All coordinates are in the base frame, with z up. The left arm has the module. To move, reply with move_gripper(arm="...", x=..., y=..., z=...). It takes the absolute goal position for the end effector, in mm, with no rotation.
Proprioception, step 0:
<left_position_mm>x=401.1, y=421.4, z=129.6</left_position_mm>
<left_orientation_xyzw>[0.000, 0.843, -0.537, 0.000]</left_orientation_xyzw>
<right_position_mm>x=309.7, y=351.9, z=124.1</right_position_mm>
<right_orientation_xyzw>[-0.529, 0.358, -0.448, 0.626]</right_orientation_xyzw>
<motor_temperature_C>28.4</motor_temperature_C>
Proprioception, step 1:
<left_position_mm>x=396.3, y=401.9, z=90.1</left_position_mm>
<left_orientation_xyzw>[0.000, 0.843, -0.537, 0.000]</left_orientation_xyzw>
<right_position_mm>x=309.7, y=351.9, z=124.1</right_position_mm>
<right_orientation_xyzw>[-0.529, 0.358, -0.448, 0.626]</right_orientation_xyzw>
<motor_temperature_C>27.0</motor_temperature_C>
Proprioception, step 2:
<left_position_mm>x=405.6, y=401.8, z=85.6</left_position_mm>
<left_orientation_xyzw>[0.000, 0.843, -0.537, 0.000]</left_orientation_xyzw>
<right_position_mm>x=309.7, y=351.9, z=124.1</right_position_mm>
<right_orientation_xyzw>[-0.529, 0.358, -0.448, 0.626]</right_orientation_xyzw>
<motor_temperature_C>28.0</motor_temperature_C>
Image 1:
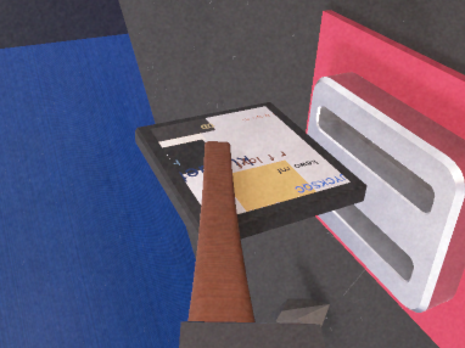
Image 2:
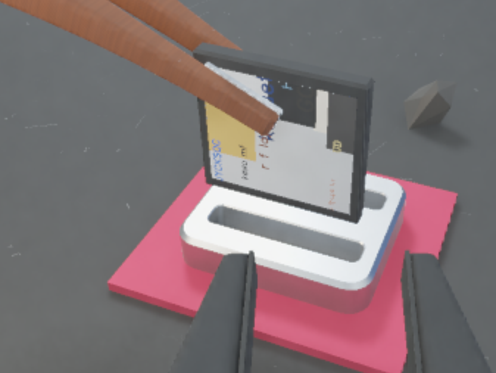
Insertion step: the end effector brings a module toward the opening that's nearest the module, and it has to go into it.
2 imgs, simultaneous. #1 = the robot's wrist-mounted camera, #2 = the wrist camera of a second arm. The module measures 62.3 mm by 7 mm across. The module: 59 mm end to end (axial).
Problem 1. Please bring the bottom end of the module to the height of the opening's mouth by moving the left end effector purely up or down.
move_gripper(arm="left", x=405.6, y=401.8, z=60.3)
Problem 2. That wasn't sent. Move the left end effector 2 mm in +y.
move_gripper(arm="left", x=405.6, y=403.8, z=85.6)
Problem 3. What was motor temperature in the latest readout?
28.0 C
